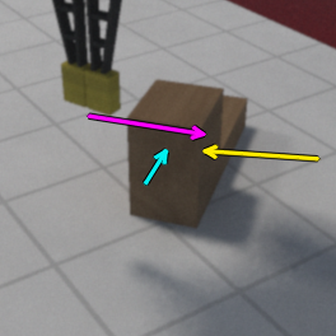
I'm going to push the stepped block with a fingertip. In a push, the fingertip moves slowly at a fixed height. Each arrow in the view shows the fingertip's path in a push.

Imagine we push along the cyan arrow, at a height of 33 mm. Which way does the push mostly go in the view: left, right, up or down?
up

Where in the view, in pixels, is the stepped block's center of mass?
(186, 145)

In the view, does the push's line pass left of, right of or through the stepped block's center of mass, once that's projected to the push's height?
Through it

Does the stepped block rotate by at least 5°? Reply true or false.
false
